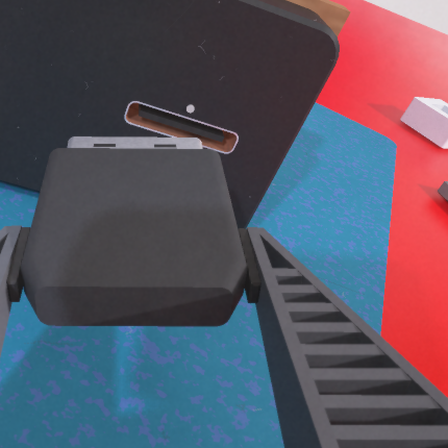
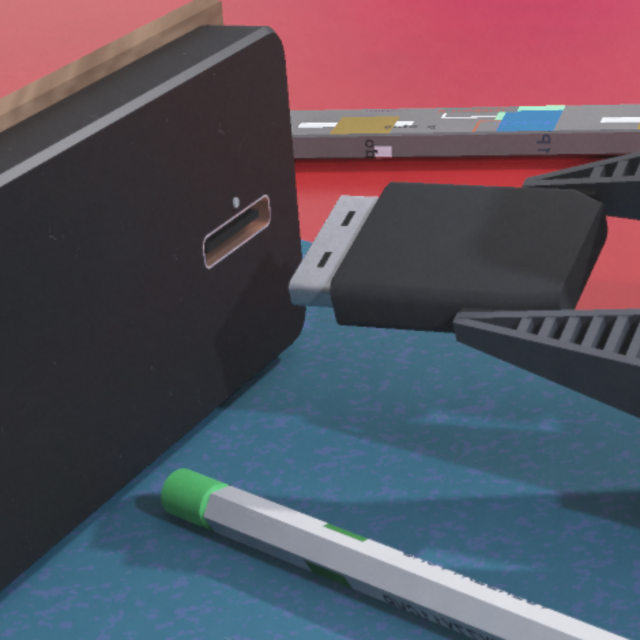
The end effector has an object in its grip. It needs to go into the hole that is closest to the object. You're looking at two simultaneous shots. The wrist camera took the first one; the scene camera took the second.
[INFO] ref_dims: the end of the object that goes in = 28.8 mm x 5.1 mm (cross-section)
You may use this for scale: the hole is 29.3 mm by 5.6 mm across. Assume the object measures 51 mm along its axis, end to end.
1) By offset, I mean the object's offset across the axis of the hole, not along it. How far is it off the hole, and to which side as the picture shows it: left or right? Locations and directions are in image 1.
11.4 mm to the left
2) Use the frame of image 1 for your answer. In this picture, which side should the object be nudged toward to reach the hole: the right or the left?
It should be nudged toward the right.
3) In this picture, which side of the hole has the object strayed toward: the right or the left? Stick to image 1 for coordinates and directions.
It has strayed toward the left.
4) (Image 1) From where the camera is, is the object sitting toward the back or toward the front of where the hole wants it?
front
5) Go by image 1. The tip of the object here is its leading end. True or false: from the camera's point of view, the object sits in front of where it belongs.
True
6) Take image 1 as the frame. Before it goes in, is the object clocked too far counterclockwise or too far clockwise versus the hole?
counterclockwise
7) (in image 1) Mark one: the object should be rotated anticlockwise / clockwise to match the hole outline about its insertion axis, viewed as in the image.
clockwise
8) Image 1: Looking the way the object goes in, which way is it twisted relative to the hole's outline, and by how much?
Counterclockwise, 18°
